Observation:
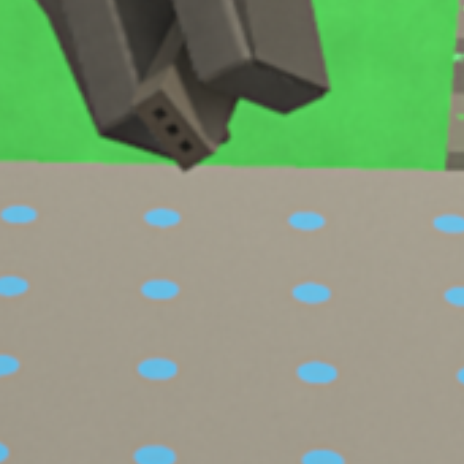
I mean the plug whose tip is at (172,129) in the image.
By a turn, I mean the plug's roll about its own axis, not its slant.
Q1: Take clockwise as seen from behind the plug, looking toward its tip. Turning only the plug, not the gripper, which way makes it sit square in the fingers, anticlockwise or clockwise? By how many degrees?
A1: Anticlockwise, 8 degrees

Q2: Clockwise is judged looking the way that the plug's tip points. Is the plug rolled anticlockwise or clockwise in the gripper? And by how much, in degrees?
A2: Clockwise, 8 degrees

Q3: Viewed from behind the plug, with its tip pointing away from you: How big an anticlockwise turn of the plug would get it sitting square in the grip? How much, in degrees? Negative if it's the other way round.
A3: 8

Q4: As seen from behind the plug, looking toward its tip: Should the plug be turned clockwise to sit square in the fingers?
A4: No
